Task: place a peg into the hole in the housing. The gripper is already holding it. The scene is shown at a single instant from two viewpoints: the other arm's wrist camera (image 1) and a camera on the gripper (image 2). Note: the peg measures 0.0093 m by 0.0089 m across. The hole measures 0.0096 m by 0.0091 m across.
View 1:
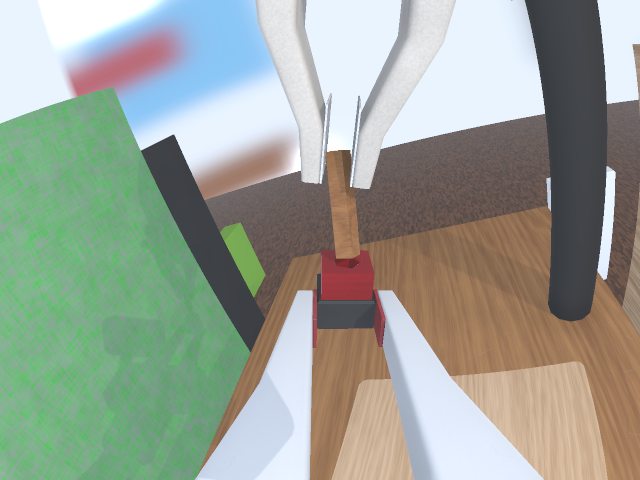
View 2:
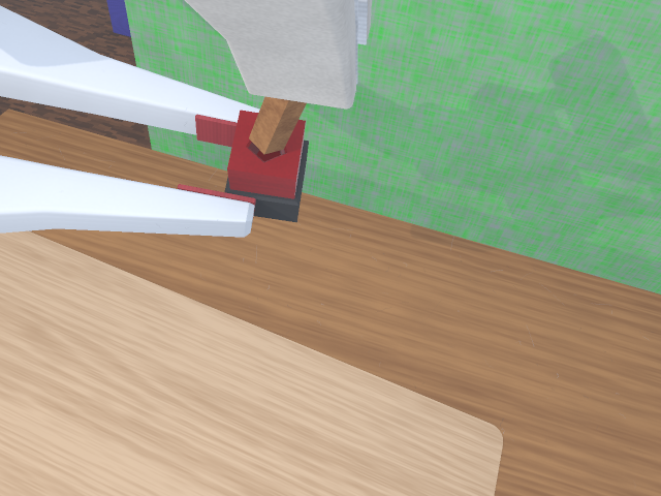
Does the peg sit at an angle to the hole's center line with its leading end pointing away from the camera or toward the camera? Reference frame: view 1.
Toward
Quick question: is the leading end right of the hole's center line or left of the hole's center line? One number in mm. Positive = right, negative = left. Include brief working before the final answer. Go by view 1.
Leading end at x=346, y=255, hole at x=346, y=261
Gap along the axis ≈ 2.3 mm
Pushed straight in, it lands at x=346, y=261
Its miss has a component of 0.2 px right
Scale that way ≈ 2.73 px/mm
Offset = 0.2 / 2.73 = 0.1 mm
Answer: 0.1
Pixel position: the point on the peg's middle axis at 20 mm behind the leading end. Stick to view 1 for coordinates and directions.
x=341, y=200
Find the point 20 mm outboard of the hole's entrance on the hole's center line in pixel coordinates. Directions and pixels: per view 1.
x=348, y=209
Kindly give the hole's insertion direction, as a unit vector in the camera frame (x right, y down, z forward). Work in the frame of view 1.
[0.00, 0.90, 0.43]
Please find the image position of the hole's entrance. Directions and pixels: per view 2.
x=267, y=144
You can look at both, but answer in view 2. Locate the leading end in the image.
x=267, y=139
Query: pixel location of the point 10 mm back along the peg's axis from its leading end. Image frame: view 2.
x=277, y=115
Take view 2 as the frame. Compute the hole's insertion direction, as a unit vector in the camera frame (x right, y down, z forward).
[-0.12, 0.36, 0.93]
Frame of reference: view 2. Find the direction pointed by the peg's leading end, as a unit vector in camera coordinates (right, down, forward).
[-0.37, 0.41, 0.83]
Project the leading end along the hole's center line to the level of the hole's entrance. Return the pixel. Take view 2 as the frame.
x=267, y=144
